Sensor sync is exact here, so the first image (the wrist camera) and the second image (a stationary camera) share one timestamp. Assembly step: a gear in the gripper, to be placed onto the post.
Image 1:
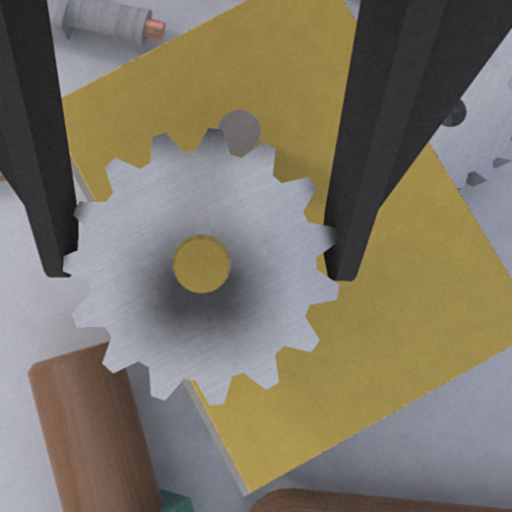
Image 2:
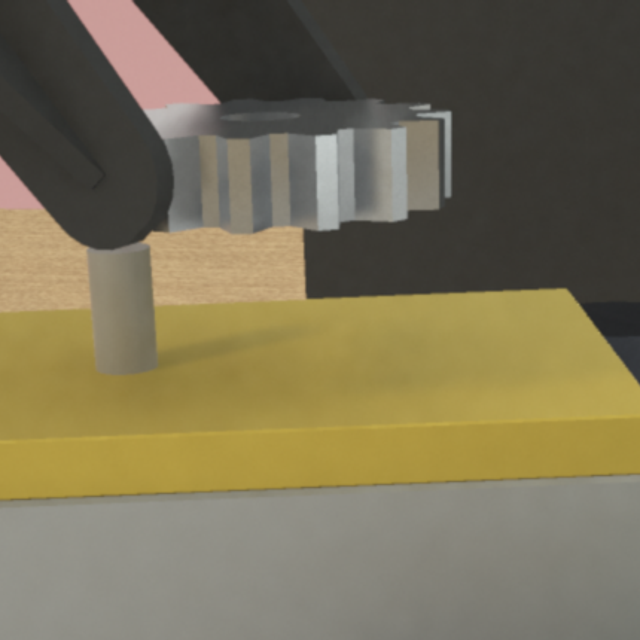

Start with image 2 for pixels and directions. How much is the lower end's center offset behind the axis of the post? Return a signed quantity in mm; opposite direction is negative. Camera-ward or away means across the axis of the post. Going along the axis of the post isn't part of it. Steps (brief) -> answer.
Image 2: lower end at (263, 201), post at (118, 247)
Image 1: lower end at (201, 266), post at (239, 130)
Let g be the gap along the axis, d the offset away from image 2's camera, and s the offset to the right in image 2
s ≈ 21.2 mm
In image 2 it looks 5.1 mm out along the axis: 0.98 g + 0.17 d - 0.01 s = 5.1
In image 1 it looks -1.7 mm across the axis (right is positive): 0.7 d + 0.71 s = -1.7
Solving: g = 9.6 mm, d = -23.9 mm
=> -23.9
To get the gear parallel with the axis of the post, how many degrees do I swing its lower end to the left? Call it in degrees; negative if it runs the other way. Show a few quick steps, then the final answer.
Lower end at (263, 201)
10 mm back along its center line: (260, 127)
If it were straight, that would be at (259, 127)
The difference has a component of 1.0 px to the right
At about 7.4 px/mm, that's 1.0 / 7.4 = 0.1 mm
Its top leans asin(0.1 / 10) = 1° that way, so its lower end points to the left
=> -1
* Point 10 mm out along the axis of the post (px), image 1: (242, 117)
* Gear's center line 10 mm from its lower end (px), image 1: (201, 263)
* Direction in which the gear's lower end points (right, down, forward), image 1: [0.01, 0.10, 1.00]
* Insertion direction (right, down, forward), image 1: [0.02, 0.11, 0.99]
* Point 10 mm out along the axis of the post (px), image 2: (113, 182)
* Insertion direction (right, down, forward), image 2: [0.04, 0.96, 0.27]
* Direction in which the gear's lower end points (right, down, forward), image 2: [0.03, 0.96, 0.27]
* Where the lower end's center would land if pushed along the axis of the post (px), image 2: (266, 269)
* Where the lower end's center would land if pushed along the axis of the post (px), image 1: (201, 268)
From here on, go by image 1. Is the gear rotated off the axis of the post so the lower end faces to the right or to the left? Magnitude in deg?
0°
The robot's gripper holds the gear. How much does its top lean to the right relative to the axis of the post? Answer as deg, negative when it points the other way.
0
